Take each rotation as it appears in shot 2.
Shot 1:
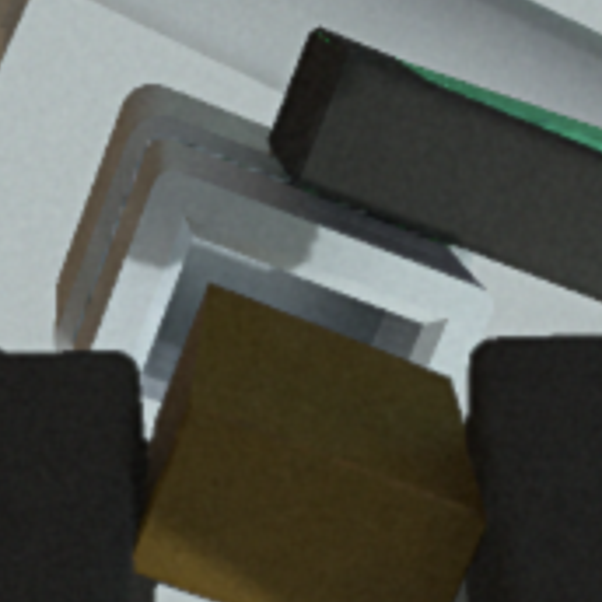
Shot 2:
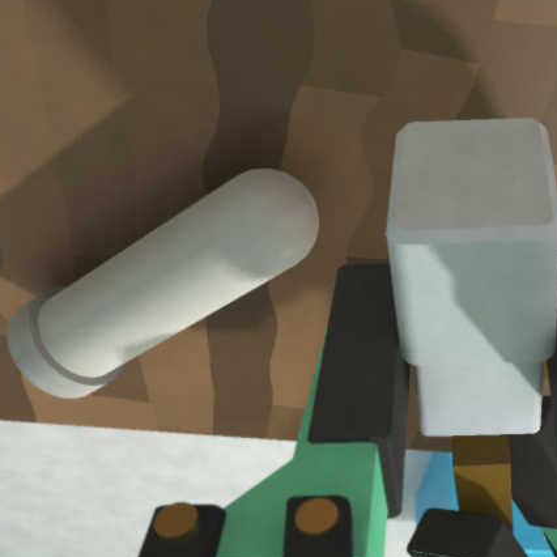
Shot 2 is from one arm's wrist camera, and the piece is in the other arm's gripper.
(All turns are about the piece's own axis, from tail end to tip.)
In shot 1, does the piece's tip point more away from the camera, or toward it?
away
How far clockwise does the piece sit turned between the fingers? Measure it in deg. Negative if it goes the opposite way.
-24
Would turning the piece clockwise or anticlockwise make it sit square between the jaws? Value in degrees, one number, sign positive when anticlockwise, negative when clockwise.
-24
